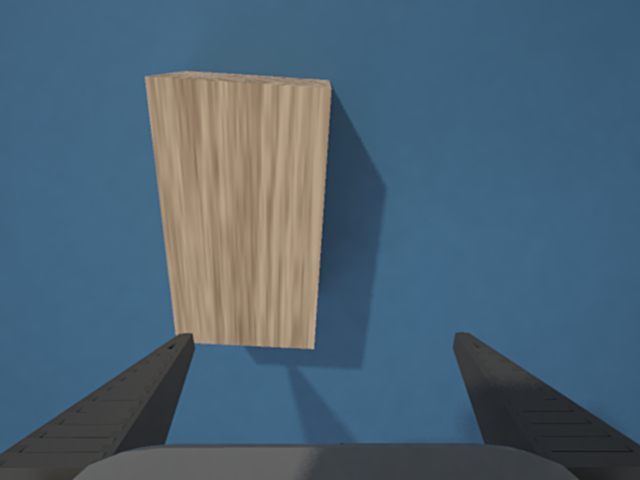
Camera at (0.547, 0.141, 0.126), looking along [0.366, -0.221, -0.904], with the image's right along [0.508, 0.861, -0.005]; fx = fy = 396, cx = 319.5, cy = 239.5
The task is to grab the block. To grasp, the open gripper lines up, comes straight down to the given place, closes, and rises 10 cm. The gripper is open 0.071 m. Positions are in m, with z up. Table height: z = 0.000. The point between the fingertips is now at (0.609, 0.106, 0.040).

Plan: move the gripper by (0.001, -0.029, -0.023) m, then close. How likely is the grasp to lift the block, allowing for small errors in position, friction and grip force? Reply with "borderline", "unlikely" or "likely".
unlikely

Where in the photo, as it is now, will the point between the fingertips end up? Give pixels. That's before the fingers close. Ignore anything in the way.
(251, 331)

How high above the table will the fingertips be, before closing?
0.017 m
